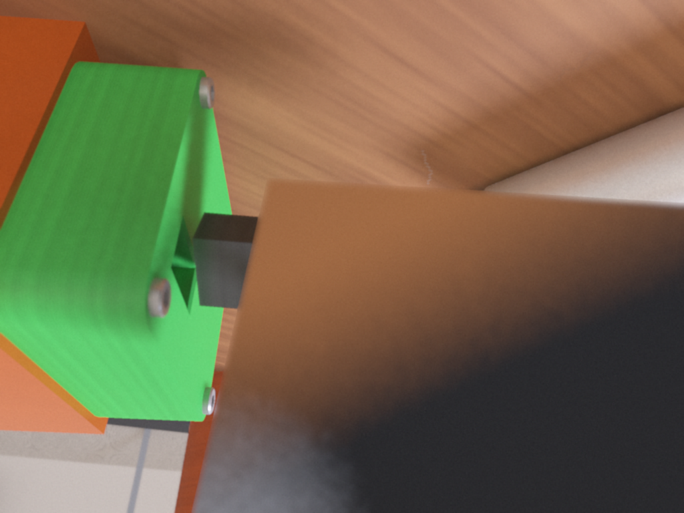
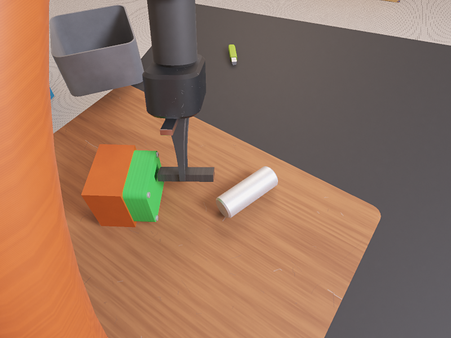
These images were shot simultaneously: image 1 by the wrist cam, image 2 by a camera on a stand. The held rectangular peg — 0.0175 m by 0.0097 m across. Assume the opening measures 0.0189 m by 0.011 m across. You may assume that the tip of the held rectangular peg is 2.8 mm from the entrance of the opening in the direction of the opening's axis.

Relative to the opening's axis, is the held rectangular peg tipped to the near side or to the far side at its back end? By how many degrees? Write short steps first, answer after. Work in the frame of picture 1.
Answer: If it were straight, the held rectangular peg would be seen about 78° from end-on
It's seen about 77° from end-on
Its back end leans 78 - 77 = 1° to the near side, so its leading end points to the far side
Final answer: 1 deg to the near side

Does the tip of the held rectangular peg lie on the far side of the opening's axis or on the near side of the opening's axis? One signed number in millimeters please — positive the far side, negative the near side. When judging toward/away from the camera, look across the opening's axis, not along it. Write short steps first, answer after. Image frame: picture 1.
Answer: Picture 1: leading end at [201, 259], opening at [186, 267]
Picture 2: leading end at [159, 173], opening at [156, 172]
Let g be the gap along the axis, d the offset away from picture 1's camera, and s the offset downward in picture 1
s ≈ -1.8 mm
In picture 1 it looks 3.0 mm out along the axis: 0.97 g + 0.24 d = 3.0
In picture 2 it looks 1.4 mm across the axis (down is positive): 1.0 d - 0.1 s = 1.4
Solving: g = 2.8 mm, d = 1.2 mm
Final answer: 1.2

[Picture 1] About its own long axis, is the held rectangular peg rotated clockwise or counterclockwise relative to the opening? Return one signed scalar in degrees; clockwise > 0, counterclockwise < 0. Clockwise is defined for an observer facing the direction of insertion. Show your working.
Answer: Across its leading end, its midline runs from [198, 224] to [204, 291]
Matched to the opening, that would run from [194, 236] to [207, 280]
So it's rolled about 21° clockwise
Final answer: 21

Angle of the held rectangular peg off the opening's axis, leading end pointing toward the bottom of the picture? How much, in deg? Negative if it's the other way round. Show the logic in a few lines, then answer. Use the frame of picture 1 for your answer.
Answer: Leading end at [201, 259]
10 mm back along its center line: [249, 263]
If it were straight, that would be at [249, 262]
The difference has a component of 1.4 px toward the bottom of the picture
At about 4.74 px/mm, that's 1.4 / 4.74 = 0.3 mm
Its back end leans asin(0.3 / 10) = 2° that way, so its leading end points toward the top of the picture
Final answer: -2

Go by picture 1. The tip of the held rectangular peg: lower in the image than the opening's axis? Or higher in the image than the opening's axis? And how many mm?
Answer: 1.8 mm higher

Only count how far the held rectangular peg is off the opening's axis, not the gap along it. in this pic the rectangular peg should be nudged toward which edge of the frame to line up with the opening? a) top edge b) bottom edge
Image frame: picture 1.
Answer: b
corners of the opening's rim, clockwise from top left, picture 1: [182, 219], [198, 268], [189, 311], [172, 266]
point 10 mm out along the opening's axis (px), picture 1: [234, 270]
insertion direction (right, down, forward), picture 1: [-1.00, -0.05, -0.04]
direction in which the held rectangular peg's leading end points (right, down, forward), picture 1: [-1.00, -0.08, -0.02]
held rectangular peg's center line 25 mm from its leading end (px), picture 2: [179, 174]
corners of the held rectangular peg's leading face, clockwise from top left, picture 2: [160, 166], [161, 173], [158, 181], [157, 174]
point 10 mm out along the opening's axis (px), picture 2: [165, 173]
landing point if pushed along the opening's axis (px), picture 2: [157, 173]
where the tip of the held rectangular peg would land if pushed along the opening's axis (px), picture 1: [188, 258]

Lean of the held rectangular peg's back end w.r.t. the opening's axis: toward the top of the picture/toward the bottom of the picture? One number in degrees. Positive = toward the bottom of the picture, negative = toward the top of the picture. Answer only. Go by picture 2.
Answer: -1
